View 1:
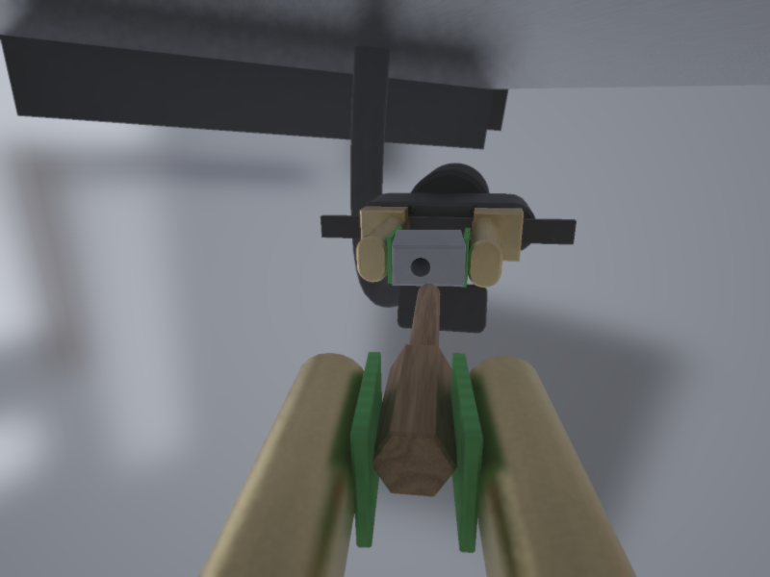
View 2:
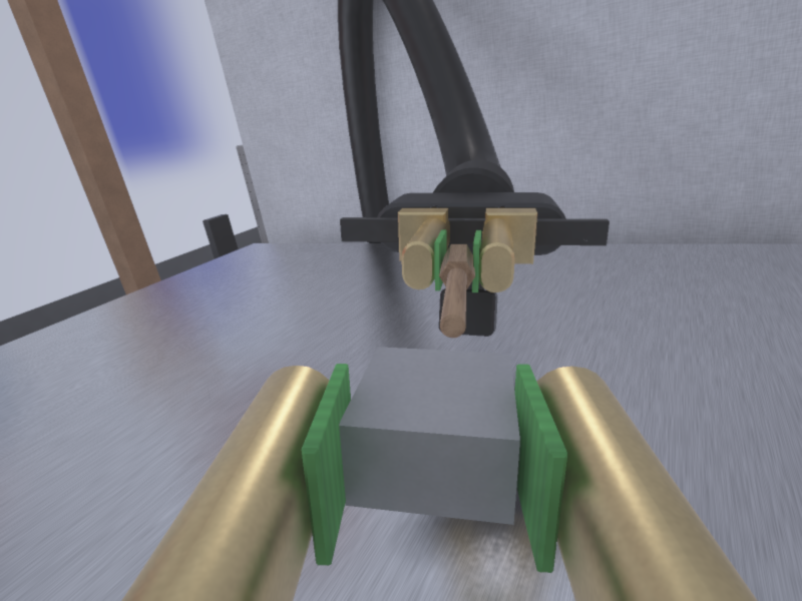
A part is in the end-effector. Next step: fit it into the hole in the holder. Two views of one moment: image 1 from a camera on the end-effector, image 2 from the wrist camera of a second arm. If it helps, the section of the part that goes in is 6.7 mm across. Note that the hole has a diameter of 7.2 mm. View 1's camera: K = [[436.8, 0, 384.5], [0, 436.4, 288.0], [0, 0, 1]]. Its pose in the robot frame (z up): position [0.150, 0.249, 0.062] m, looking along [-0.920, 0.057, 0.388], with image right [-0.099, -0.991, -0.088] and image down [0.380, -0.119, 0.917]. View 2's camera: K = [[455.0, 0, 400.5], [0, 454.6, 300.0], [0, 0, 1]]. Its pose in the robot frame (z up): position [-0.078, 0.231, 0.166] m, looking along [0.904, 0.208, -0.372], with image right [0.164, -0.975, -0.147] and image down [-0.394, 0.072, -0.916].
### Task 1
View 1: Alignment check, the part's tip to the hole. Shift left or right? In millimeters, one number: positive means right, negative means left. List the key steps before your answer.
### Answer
Tip at (428, 293), hole at (420, 267)
Gap along the axis ≈ 27.1 mm
Pushed straight in, it lands at (428, 267)
Its miss has a component of 8.3 px right
Scale that way ≈ 2.79 px/mm
Offset = 8.3 / 2.79 = 3.0 mm
=> -3.0
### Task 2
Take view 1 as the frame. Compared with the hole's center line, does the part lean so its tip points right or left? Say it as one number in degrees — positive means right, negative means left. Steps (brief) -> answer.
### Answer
Tip at (428, 293)
50 mm back along its center line: (420, 378)
If it were straight, that would be at (429, 381)
The difference has a component of 8.5 px left
At about 5.18 px/mm, that's 8.5 / 5.18 = 1.6 mm
Its rear end leans asin(1.6 / 50) = 2° that way, so its tip points right
=> +2
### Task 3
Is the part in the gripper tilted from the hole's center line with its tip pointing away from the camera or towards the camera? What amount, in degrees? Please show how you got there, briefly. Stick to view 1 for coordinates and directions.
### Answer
Tip at (428, 293)
50 mm back along its center line: (420, 378)
If it were straight, that would be at (429, 381)
The difference has a component of 2.7 px towards the camera
At about 4.49 px/mm, that's 2.7 / 4.49 = 0.6 mm
Its rear end leans asin(0.6 / 50) = 1° that way, so its tip points away from the camera
=> away, 1 deg
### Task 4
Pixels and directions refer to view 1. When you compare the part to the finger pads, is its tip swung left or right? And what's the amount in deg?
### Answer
right, 3 deg
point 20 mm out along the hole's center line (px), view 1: (419, 285)
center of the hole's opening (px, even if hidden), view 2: (429, 379)
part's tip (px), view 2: (452, 327)
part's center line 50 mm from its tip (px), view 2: (457, 273)
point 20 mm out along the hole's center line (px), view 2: (438, 338)
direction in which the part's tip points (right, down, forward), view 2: [-0.14, 0.34, -0.93]
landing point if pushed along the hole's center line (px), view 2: (443, 380)
